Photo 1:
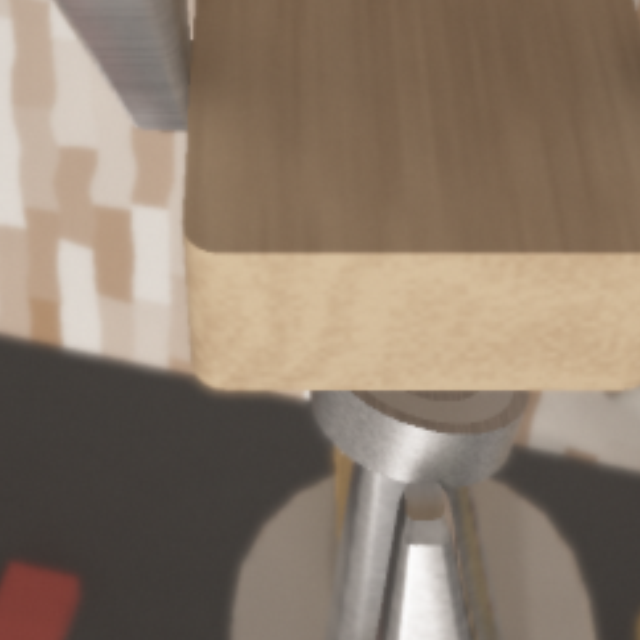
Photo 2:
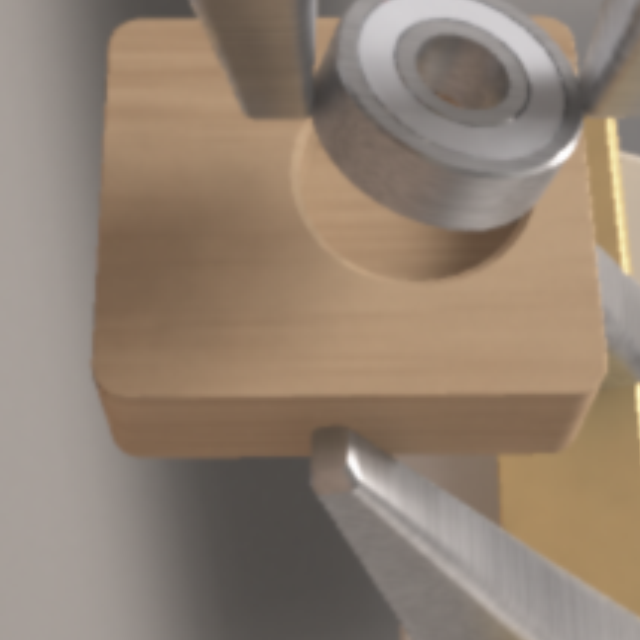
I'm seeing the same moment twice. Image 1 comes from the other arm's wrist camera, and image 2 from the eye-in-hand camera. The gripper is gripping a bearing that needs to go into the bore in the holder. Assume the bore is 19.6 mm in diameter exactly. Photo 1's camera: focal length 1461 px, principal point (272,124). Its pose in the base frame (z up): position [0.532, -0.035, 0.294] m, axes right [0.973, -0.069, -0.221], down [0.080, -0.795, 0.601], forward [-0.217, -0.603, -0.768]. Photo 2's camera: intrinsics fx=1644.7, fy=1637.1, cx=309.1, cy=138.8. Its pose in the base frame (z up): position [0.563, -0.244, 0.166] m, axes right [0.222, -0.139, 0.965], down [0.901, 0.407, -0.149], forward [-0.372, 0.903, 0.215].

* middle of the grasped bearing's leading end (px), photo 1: (427,363)
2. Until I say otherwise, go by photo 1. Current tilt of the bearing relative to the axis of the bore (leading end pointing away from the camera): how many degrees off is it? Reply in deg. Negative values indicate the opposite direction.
+19
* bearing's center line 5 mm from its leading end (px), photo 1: (413,406)
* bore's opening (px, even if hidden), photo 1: (386,241)
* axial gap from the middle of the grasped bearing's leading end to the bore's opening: 17 mm
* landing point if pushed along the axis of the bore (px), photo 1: (442,242)
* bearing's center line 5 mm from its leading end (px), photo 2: (456,83)
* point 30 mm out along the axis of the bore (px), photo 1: (369,443)
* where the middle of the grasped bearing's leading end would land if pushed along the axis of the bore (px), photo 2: (418,221)
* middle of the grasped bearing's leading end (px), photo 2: (432,126)
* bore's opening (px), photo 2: (414,172)
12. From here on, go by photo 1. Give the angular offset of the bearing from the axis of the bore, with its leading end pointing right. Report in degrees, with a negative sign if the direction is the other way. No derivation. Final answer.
+9
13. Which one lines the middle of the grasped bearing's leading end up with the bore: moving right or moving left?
left
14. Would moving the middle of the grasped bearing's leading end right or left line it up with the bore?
left
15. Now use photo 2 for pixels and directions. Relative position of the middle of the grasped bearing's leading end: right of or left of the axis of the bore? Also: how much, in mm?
right, 1 mm
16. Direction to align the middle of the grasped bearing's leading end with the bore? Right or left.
left
